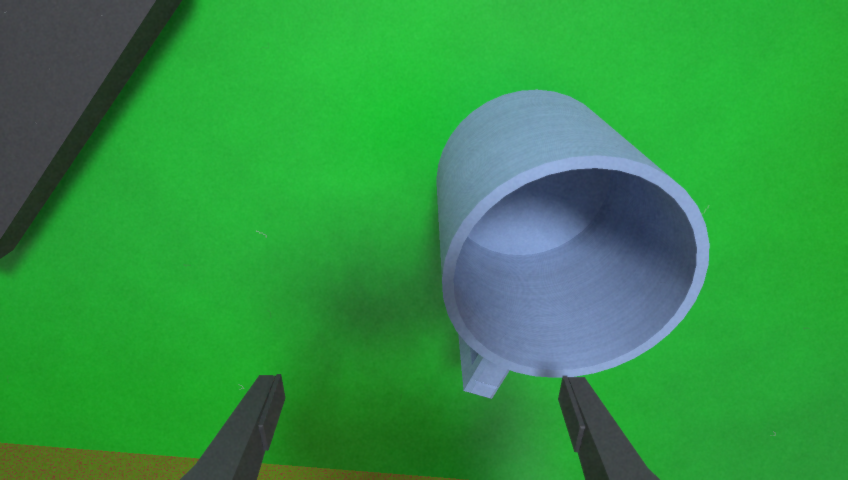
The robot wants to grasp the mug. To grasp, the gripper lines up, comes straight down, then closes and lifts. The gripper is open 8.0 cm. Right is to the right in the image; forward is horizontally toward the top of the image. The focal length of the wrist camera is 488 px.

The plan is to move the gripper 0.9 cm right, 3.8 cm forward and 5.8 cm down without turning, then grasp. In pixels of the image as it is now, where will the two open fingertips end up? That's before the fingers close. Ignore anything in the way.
[334, 185] and [559, 187]

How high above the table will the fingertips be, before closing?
4.1 cm

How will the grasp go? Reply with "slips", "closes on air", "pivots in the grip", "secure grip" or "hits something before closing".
secure grip

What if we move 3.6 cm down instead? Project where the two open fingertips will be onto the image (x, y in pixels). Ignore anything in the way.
[309, 308] and [535, 310]

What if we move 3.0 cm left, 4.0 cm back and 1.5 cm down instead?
[226, 435] and [450, 436]
